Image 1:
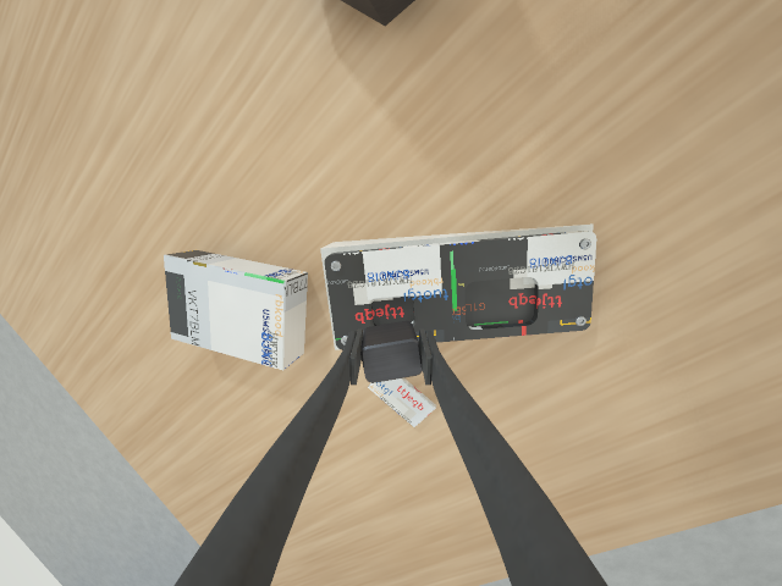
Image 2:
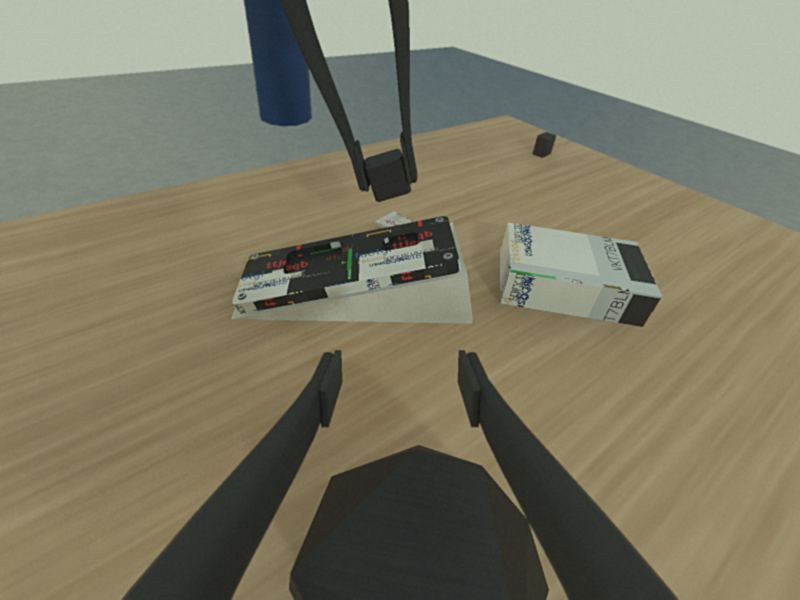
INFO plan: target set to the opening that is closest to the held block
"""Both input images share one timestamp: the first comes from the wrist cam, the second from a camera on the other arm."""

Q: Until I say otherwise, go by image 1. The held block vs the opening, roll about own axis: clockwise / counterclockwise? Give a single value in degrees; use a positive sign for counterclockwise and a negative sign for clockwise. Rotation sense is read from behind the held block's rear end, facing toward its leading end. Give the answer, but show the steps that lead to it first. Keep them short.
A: Across its leading end, its midline runs from [366, 343] to [412, 335]
Matched to the opening, that would run from [366, 341] to [412, 337]
So it's rolled about 4° counterclockwise
Answer: +4
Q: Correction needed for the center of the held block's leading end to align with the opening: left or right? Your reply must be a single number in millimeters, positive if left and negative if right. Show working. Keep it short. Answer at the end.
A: Leading end at [389, 339], opening at [393, 313]
Gap along the axis ≈ 29.8 mm
Pushed straight in, it lands at [389, 315]
Its miss has a component of 3.3 px left
Scale that way ≈ 2.04 px/mm
Offset = 3.3 / 2.04 = 1.6 mm
Answer: -1.6
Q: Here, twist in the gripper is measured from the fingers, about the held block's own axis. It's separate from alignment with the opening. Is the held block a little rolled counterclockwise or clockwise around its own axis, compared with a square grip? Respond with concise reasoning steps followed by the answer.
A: Across its leading end, its midline runs from [366, 343] to [412, 335]
Square in the fingers, that would run from [365, 339] to [412, 338]
So it's rolled about 9° counterclockwise
Answer: Counterclockwise
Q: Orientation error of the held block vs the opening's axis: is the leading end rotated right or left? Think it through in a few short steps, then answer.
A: Leading end at [389, 339]
20 mm back along its center line: [392, 361]
If it were straight, that would be at [389, 362]
The difference has a component of 3.1 px right
At about 2.97 px/mm, that's 3.1 / 2.97 = 1.0 mm
Its rear end leans asin(1.0 / 20) = 3° that way, so its leading end points left
Answer: Left
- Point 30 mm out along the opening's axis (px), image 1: [393, 336]
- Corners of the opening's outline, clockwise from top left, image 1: [370, 300], [413, 297], [415, 325], [373, 328]
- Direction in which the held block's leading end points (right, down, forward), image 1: [-0.05, -0.24, 0.97]
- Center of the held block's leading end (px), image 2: [392, 192]
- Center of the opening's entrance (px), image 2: [400, 240]
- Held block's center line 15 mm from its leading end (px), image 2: [385, 167]
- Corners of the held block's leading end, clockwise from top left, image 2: [375, 192], [408, 182], [411, 192], [377, 202]
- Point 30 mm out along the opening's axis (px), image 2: [389, 194]
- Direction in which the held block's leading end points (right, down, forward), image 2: [0.25, 0.73, 0.64]
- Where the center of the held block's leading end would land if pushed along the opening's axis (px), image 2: [403, 238]
